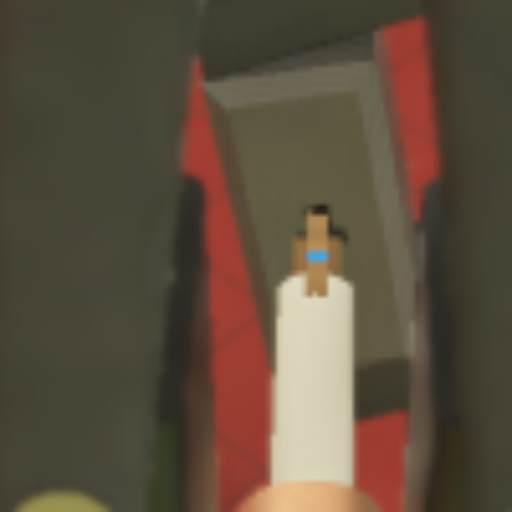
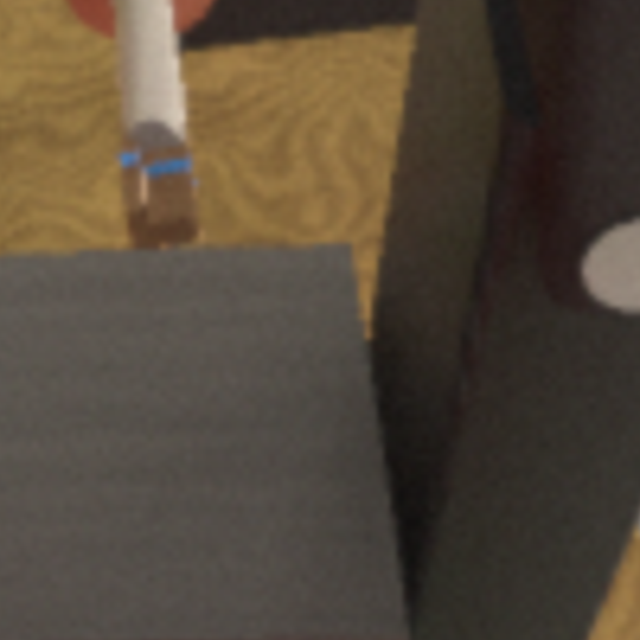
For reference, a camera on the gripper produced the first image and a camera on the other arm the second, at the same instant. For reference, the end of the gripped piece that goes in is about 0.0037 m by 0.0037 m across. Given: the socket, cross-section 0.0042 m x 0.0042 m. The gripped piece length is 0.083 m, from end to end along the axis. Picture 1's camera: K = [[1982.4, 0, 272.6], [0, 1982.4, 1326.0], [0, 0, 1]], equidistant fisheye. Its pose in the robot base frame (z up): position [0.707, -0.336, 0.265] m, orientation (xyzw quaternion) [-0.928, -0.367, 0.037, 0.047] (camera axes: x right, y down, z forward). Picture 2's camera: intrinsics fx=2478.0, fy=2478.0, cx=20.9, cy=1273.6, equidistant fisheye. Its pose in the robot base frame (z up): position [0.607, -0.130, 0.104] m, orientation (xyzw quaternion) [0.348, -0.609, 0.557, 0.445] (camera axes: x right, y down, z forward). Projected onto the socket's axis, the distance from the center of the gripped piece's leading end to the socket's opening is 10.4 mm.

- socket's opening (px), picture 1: (320, 225)
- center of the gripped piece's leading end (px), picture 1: (317, 231)
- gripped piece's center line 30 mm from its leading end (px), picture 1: (312, 464)
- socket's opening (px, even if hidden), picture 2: (52, 350)
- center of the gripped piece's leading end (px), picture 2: (164, 234)
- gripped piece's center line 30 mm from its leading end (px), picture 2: (143, 15)
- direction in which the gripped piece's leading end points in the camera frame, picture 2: [0.00, 0.80, -0.60]
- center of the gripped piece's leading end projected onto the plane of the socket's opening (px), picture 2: (169, 336)
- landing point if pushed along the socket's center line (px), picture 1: (315, 168)

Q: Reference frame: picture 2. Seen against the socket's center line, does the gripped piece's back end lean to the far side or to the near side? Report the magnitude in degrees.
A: far side, 2°

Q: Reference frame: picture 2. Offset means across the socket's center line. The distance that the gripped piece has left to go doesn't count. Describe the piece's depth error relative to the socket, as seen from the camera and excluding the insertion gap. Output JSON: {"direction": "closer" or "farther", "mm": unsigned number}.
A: {"direction": "closer", "mm": 0.9}

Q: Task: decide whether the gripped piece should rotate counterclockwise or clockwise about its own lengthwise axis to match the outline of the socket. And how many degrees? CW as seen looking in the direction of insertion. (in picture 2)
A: counterclockwise, 10°

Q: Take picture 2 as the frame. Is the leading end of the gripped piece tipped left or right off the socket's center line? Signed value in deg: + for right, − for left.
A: +1
